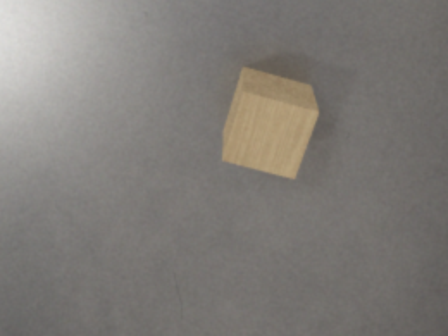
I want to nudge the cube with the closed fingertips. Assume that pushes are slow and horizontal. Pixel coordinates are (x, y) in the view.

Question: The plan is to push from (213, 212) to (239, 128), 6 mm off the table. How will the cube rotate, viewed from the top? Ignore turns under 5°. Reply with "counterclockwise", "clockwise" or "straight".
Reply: clockwise
